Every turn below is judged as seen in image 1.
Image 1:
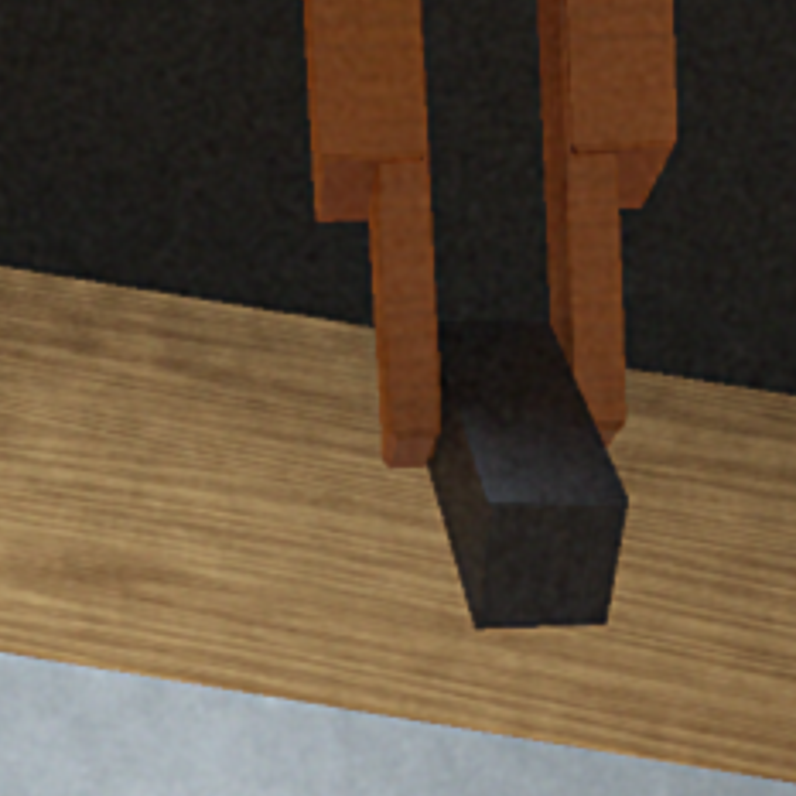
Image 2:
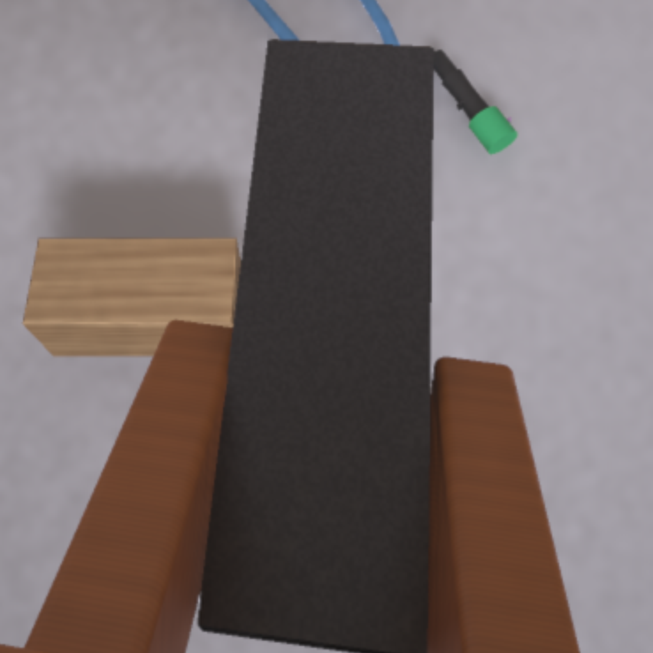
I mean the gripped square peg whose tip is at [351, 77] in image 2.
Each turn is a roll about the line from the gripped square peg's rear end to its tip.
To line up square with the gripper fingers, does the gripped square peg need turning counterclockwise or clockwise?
Counterclockwise
